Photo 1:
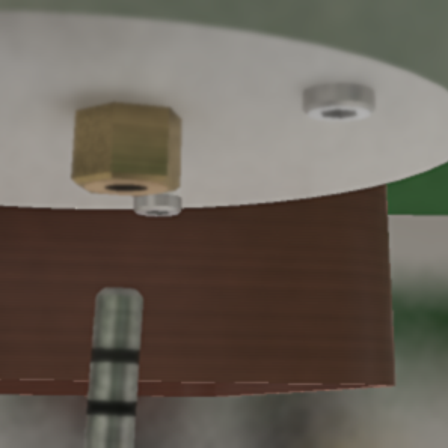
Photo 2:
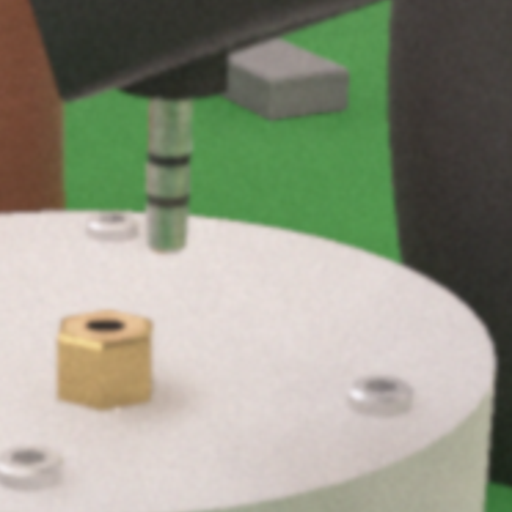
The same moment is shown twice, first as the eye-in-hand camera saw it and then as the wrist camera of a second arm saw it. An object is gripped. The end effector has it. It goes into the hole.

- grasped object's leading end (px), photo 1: [120, 289]
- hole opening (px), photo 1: [126, 187]
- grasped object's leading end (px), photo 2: [166, 250]
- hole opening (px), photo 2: [105, 325]
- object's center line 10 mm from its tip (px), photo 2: [169, 134]
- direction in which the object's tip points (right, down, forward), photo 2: [0.00, 0.92, 0.40]
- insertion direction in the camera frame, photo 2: [0.02, 0.91, 0.42]
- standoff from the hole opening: 9.0 mm
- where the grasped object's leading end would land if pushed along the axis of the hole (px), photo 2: [165, 350]
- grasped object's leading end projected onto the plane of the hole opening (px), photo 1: [125, 169]
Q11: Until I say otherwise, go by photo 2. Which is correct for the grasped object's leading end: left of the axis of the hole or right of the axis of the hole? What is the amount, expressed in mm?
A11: right, 5.2 mm
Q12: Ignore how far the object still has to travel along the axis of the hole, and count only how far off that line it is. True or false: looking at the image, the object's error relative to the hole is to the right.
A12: True
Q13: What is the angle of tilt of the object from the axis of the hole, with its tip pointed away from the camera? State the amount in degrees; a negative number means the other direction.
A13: -1
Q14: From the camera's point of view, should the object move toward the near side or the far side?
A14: Toward the far side.
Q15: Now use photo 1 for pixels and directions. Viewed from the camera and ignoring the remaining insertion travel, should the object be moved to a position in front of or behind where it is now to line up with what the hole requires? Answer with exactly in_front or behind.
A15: behind
